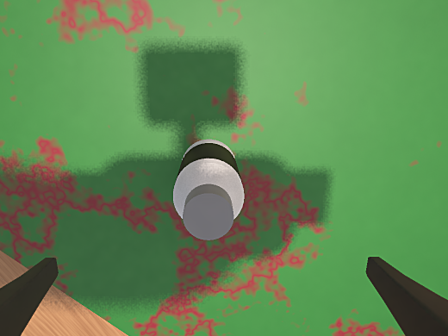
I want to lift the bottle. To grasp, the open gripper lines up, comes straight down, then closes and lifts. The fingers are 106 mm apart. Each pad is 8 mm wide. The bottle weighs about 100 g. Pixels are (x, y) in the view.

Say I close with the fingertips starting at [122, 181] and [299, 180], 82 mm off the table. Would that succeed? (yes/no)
no
